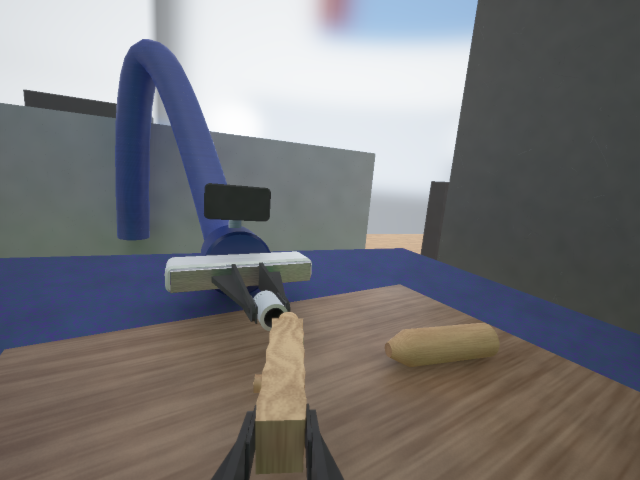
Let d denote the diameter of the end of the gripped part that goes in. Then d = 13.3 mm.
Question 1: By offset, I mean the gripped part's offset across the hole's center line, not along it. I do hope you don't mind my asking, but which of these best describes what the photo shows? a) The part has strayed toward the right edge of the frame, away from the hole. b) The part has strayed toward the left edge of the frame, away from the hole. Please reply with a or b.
a

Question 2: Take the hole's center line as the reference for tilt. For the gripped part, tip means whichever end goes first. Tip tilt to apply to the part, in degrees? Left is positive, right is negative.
+20°

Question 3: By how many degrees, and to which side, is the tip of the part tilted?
20° to the right
